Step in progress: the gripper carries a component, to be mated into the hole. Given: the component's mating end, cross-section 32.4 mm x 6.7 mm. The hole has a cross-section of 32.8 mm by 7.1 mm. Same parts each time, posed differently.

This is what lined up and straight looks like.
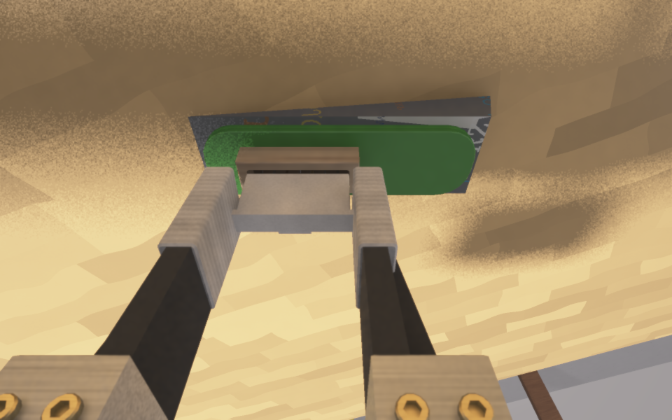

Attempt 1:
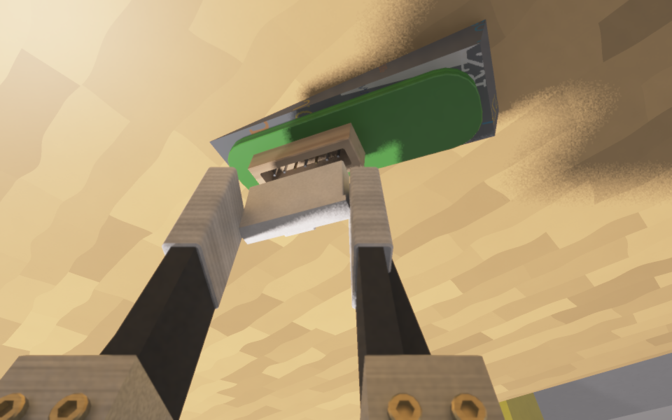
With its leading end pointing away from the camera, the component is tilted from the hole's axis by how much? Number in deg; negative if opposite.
3.6
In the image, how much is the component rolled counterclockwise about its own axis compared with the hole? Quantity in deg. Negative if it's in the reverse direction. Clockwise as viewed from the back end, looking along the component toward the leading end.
-4.2
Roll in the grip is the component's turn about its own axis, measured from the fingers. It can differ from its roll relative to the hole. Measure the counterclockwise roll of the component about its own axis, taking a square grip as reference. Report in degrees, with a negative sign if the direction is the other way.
19.9
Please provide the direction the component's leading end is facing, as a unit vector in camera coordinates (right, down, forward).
[0.00, -0.70, 0.71]

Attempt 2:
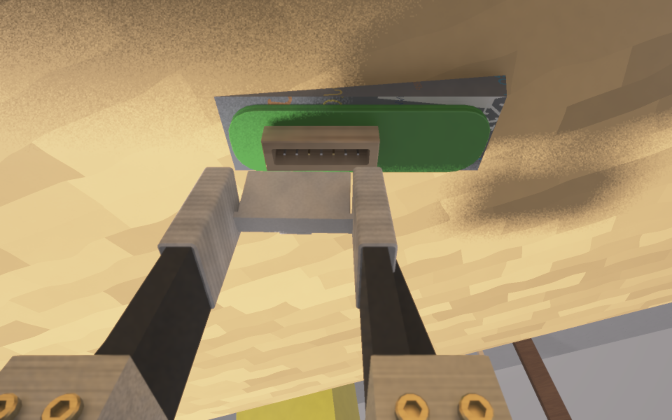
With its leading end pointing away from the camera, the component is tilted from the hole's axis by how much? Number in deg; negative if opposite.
-3.7
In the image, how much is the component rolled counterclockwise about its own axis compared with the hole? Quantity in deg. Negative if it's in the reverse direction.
0.7
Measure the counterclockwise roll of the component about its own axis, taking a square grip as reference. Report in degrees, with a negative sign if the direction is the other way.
0.8
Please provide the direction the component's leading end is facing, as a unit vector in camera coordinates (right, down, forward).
[0.03, -0.79, 0.61]

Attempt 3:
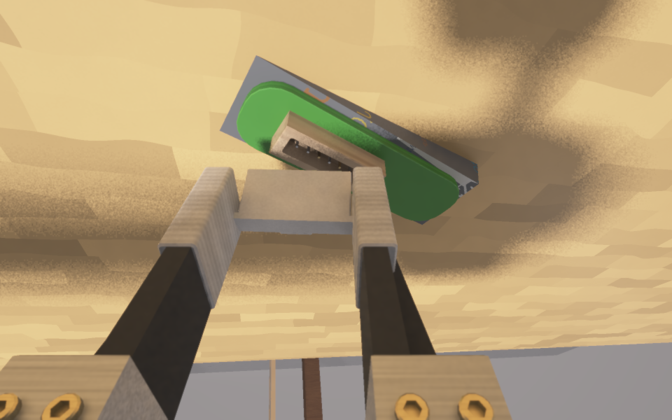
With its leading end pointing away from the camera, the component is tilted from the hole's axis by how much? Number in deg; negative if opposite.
-6.9
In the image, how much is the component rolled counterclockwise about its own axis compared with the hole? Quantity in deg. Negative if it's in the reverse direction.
33.0
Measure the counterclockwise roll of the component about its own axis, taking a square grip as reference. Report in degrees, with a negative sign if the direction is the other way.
0.2
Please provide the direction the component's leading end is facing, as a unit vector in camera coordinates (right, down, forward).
[0.04, -0.84, 0.54]

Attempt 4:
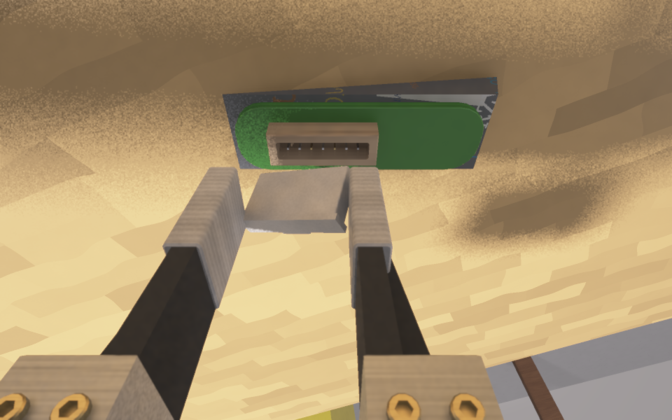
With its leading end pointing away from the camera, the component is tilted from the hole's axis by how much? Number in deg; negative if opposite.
-16.5
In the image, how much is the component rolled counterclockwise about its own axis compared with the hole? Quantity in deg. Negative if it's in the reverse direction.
22.0
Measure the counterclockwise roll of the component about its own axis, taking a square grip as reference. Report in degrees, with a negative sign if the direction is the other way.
23.8
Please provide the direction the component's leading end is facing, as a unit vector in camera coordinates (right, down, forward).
[0.23, -0.84, 0.49]

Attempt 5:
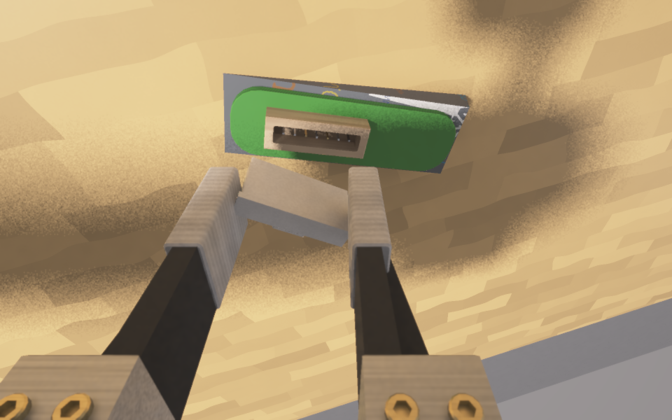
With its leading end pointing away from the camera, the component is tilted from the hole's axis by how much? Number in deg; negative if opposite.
-3.7
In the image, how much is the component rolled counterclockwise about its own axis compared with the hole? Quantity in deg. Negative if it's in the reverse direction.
-14.7
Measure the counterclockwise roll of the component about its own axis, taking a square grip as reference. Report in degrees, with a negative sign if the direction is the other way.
-25.3
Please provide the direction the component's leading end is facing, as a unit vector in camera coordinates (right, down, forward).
[0.00, -0.70, 0.71]

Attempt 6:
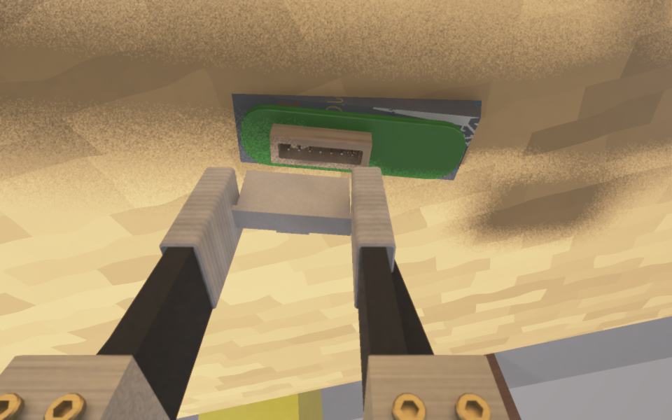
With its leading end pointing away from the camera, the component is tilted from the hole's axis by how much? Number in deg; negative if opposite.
1.7
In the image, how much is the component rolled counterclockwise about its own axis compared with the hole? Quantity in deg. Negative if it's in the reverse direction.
-0.7
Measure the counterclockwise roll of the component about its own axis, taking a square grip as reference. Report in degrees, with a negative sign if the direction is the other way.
-6.1
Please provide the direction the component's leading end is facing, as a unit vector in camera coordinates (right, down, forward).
[0.00, -0.70, 0.71]

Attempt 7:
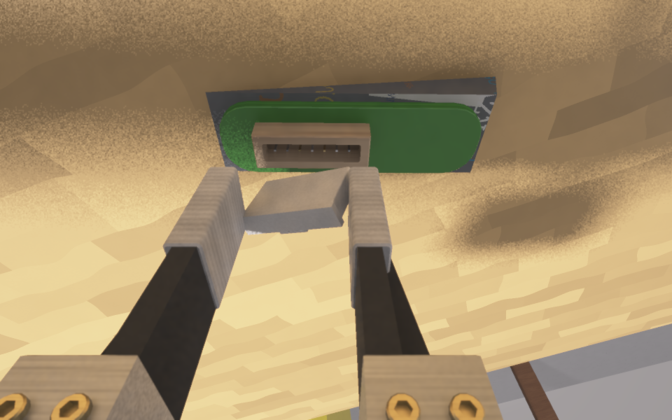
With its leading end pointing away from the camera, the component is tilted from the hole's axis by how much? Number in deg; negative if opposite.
-2.4
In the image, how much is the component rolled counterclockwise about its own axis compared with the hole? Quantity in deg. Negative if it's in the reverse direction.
25.0
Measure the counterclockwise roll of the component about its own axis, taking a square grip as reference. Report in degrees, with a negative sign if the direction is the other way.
24.5
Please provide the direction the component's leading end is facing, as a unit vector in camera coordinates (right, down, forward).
[0.31, -0.67, 0.68]
